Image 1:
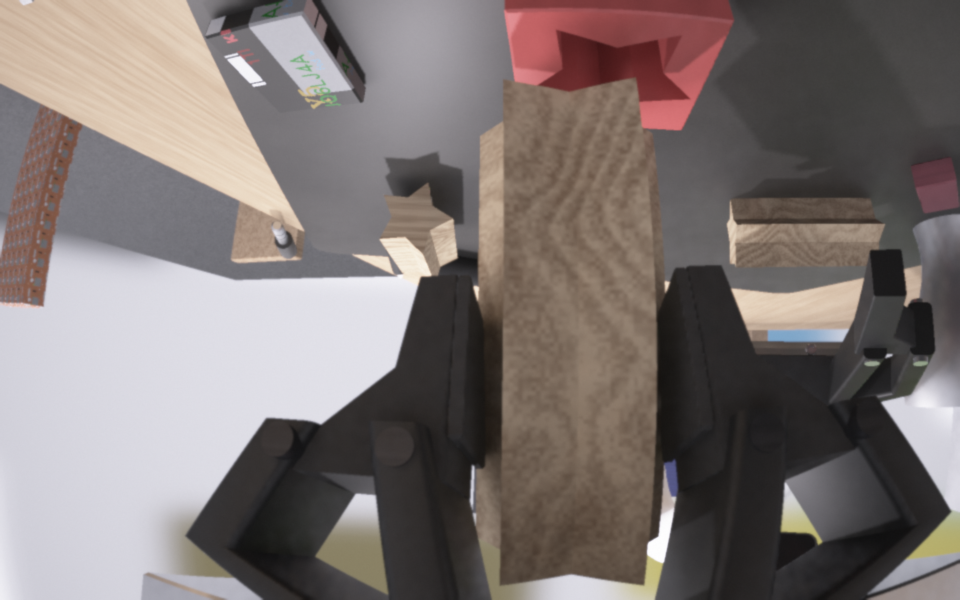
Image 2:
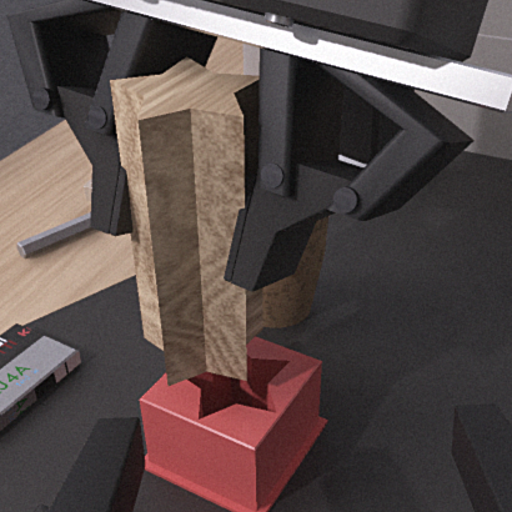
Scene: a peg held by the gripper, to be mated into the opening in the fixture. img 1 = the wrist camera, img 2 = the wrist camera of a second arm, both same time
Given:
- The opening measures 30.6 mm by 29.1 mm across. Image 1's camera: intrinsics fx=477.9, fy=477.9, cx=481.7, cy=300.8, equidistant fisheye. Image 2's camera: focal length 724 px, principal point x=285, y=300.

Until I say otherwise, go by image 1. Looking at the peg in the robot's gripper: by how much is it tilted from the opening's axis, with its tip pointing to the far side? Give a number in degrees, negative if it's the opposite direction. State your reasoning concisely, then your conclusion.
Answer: If it were straight, the peg would be seen about 60° from end-on
It's seen about 61° from end-on
Its rear end leans 61 - 60 = 1° to the far side, so its tip points to the near side
=> -1
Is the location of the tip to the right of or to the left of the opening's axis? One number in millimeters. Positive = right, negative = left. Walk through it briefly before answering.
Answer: Tip at x=567, y=119, opening at x=611, y=79
Gap along the axis ≈ 8.0 mm
Pushed straight in, it lands at x=566, y=80
Its miss has a component of 45.7 px left
Scale that way ≈ 5.87 px/mm
Offset = 45.7 / 5.87 = 7.8 mm
=> -7.8
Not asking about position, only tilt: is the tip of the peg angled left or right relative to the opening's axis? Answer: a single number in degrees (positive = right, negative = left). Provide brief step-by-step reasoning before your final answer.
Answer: Tip at x=567, y=119
50 mm back along its center line: x=573, y=438
If it were straight, that would be at x=565, y=440
The difference has a component of 8.3 px right
At about 6.85 px/mm, that's 8.3 / 6.85 = 1.2 mm
Its rear end leans asin(1.2 / 50) = 1° that way, so its tip points left
=> -1
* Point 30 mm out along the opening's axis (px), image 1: x=621, y=249
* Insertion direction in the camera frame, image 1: [0.04, -0.99, 0.14]
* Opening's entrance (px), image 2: x=233, y=378
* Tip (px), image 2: x=205, y=346
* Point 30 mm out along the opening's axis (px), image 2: x=229, y=284
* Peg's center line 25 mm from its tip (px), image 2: x=200, y=267
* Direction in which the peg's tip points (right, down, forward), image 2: [-0.03, 0.77, 0.64]
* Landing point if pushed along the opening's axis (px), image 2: x=206, y=369
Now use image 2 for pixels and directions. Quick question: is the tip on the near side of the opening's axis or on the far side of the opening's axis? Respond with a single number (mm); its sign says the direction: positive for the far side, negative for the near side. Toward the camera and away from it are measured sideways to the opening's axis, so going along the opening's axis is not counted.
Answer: 3.9
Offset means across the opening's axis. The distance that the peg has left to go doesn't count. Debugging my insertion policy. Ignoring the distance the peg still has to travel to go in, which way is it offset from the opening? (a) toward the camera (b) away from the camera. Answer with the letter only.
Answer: b
